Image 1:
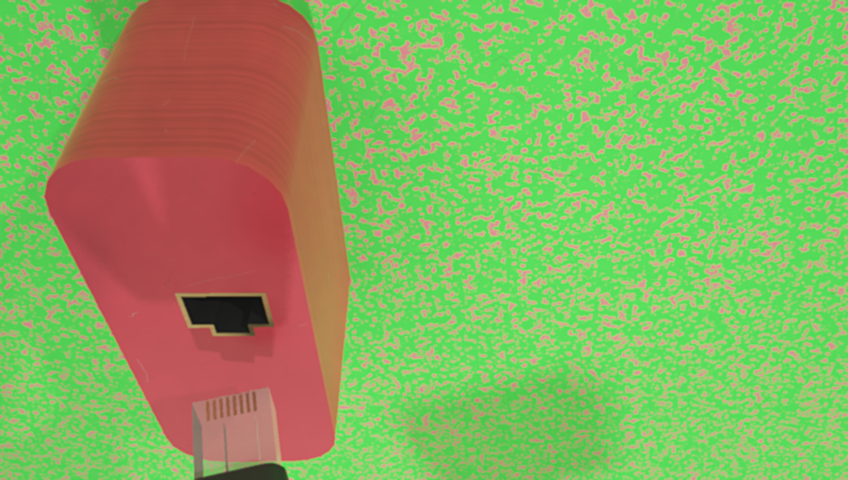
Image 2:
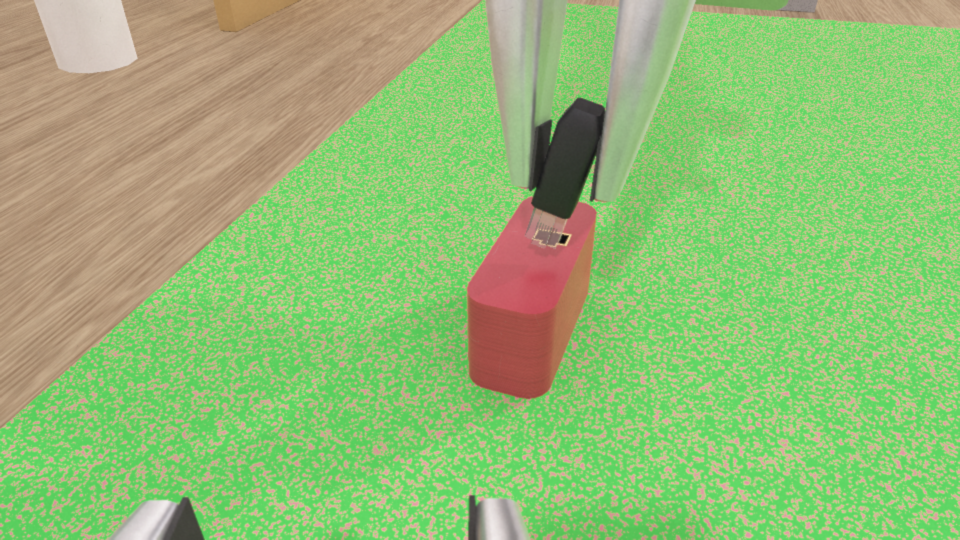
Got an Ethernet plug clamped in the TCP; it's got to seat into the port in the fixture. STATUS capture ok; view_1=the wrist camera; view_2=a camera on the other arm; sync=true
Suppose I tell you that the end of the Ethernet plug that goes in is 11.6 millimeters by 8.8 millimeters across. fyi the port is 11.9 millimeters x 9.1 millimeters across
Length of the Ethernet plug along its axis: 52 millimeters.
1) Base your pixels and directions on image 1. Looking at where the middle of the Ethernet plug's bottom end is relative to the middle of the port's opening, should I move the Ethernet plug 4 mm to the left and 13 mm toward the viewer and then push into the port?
No. Swing the Ethernet plug's back end 13° to the left and 5° away from the viewer, pivoting on its tip. Then make that move, and guide it straight in.
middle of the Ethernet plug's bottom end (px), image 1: [234, 405]
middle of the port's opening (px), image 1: [226, 310]
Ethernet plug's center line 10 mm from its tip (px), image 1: [238, 462]
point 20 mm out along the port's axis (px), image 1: [198, 429]
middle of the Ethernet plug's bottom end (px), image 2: [542, 238]
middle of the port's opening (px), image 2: [551, 237]
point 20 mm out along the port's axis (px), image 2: [554, 190]
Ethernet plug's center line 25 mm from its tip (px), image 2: [562, 179]
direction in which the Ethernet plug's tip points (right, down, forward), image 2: [-0.22, 0.76, 0.62]
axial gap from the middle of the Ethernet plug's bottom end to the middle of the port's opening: 8 mm
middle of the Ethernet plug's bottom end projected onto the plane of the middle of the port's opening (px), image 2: [540, 256]
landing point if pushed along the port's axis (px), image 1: [243, 364]
